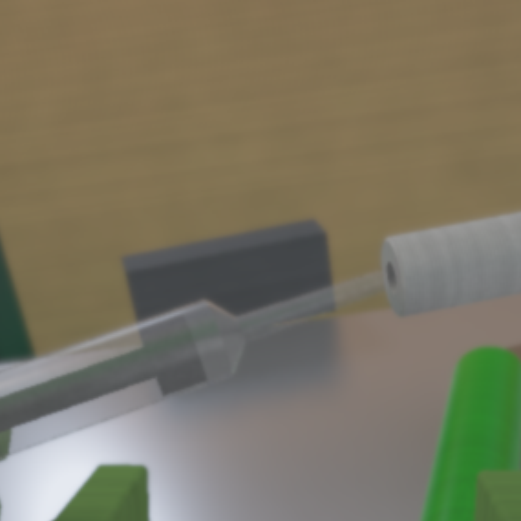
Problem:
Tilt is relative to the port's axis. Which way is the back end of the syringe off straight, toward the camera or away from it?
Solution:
Toward the camera, by 2°.
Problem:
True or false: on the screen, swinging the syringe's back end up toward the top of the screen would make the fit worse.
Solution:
False
